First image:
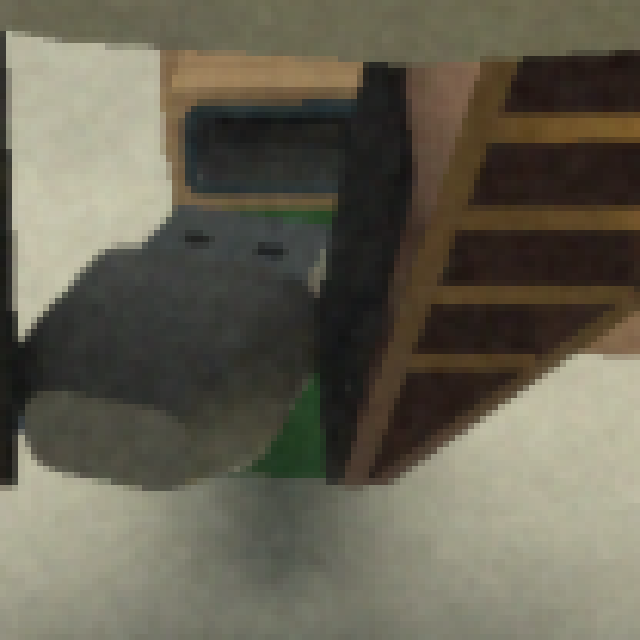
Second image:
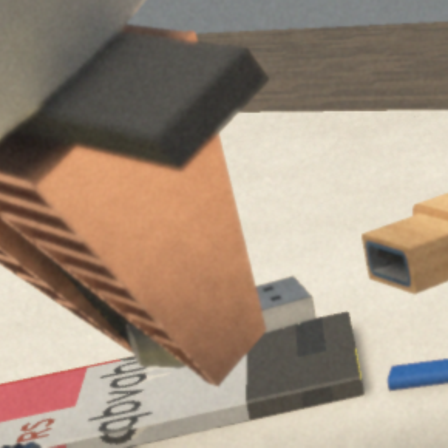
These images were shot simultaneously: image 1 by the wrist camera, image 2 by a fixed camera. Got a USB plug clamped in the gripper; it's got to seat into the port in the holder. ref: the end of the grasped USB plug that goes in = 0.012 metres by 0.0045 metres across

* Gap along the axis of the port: 17.3 mm

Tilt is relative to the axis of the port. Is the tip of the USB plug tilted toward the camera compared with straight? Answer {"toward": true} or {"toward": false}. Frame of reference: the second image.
{"toward": true}
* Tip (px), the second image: (305, 296)
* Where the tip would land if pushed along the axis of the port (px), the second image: (386, 266)

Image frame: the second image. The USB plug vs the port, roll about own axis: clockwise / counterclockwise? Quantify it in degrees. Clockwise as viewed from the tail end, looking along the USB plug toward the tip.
Clockwise, 3°
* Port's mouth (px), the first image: (277, 149)

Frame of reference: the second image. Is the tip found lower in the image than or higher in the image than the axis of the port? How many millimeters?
Lower, 0.4 mm
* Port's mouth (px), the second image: (388, 263)

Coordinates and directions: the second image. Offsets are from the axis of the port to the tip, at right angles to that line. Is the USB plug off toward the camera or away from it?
away
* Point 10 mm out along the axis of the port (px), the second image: (341, 280)
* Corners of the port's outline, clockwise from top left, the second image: (367, 244), (404, 255), (408, 282), (372, 270)
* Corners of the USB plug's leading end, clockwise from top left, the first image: (177, 201), (342, 226), (336, 289), (175, 263)
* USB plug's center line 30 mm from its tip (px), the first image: (107, 440)

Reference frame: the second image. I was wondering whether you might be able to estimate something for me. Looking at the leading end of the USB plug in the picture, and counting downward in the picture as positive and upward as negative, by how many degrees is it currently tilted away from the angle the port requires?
+5°
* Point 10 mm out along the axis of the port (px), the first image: (270, 197)
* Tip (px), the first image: (256, 245)
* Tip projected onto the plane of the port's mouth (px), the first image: (270, 157)
